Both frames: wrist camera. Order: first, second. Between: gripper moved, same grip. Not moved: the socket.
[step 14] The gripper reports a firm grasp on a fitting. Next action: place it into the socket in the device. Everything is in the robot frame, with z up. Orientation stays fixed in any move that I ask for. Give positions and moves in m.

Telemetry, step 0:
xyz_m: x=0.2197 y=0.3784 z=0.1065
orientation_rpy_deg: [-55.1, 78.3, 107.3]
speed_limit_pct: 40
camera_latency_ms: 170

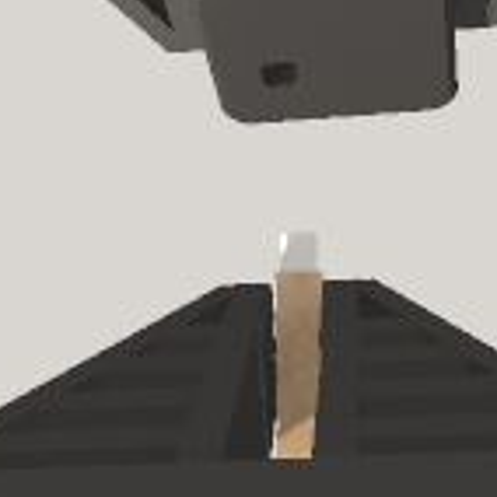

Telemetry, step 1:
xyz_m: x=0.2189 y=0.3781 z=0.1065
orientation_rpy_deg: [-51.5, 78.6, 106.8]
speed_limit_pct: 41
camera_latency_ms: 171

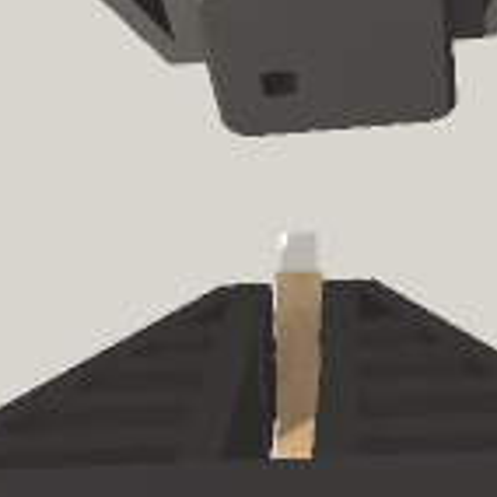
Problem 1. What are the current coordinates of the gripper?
x=0.2189 y=0.3781 z=0.1065

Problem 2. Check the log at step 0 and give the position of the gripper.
x=0.2197 y=0.3784 z=0.1065
